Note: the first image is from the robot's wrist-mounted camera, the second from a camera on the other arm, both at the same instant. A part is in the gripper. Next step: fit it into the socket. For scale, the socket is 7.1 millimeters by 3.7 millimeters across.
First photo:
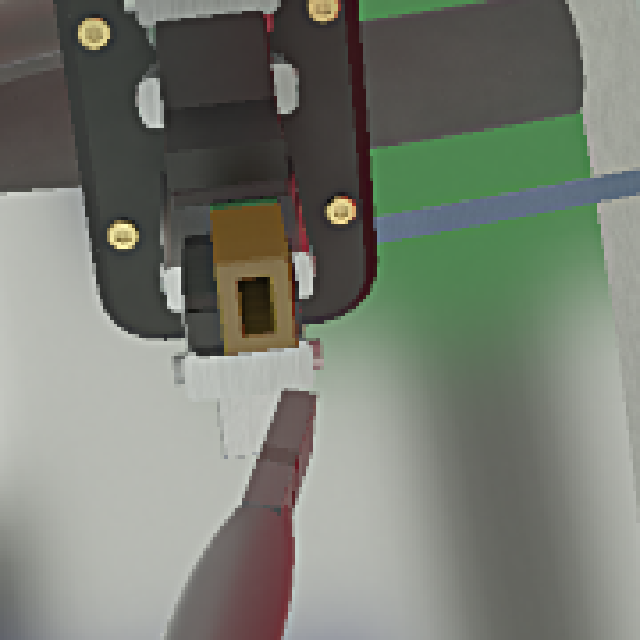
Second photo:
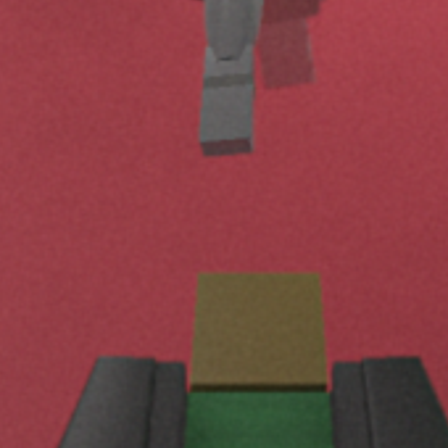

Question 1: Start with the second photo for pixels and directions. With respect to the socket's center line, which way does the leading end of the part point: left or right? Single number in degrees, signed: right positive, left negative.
0

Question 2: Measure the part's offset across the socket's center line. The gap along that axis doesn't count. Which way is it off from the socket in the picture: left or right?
Left

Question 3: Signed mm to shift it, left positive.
-4.2 mm

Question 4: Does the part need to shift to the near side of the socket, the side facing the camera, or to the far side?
near

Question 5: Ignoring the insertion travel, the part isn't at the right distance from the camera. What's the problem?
It's too far from the camera.

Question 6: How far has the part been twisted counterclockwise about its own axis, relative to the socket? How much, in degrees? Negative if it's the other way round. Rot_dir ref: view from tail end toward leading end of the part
-9

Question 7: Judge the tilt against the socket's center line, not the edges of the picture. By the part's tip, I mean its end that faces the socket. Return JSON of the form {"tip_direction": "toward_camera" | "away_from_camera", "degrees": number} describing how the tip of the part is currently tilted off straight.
{"tip_direction": "away_from_camera", "degrees": 15}

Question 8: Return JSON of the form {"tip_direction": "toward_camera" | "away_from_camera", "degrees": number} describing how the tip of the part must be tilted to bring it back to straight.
{"tip_direction": "toward_camera", "degrees": 15}

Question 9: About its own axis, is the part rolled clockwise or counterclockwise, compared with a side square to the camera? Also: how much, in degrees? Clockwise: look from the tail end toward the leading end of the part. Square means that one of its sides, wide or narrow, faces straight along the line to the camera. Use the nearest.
Clockwise, 12 deg
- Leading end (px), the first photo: [298, 419]
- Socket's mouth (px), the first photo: [257, 307]
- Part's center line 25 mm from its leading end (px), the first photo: [238, 593]
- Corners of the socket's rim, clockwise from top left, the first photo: [237, 281], [270, 277], [276, 333], [244, 336]
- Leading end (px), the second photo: [226, 147]
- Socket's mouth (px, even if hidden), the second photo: [258, 301]
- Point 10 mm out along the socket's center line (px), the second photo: [258, 241]
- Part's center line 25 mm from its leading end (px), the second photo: [232, 19]
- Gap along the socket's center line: 32.3 mm
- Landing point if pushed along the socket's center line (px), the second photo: [217, 317]
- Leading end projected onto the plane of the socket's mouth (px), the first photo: [272, 271]
